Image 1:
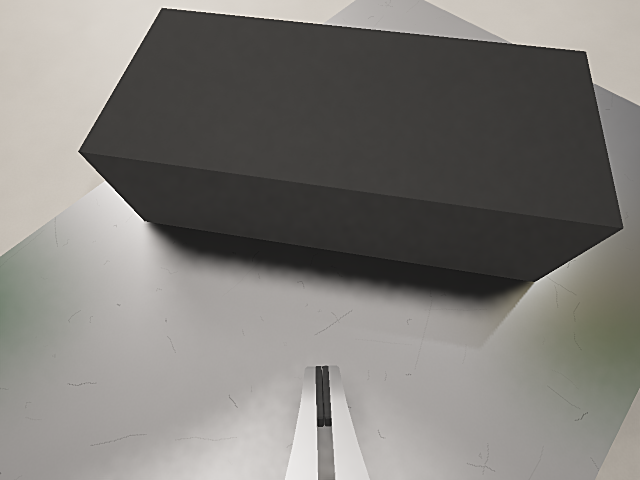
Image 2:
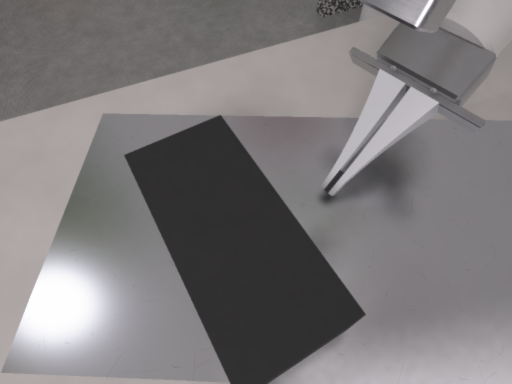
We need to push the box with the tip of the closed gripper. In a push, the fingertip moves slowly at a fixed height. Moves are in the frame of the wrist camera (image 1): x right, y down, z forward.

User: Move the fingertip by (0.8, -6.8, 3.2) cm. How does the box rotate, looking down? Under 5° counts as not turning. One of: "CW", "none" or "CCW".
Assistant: none
